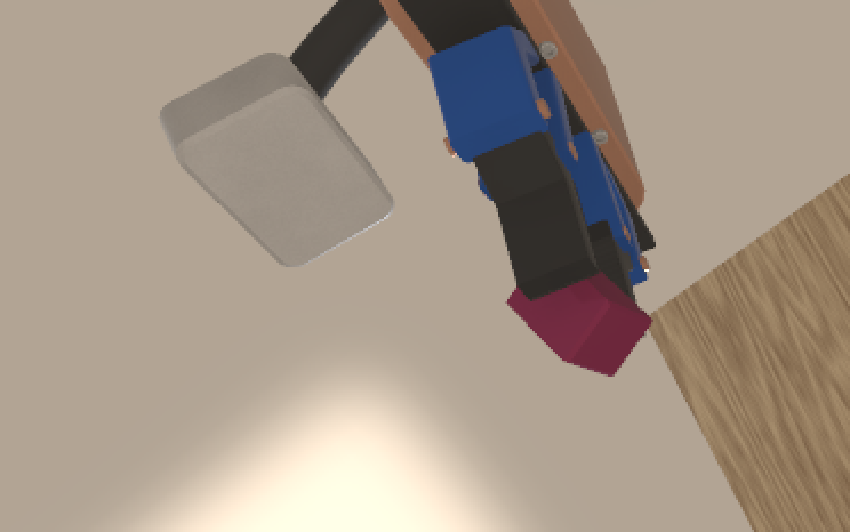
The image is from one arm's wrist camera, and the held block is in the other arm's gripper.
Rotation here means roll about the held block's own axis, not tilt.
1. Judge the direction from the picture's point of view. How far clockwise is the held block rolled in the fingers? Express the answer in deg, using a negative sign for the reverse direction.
-20
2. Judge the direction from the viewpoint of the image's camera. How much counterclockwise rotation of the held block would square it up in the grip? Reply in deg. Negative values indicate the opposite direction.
-20
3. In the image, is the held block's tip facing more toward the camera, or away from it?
Toward
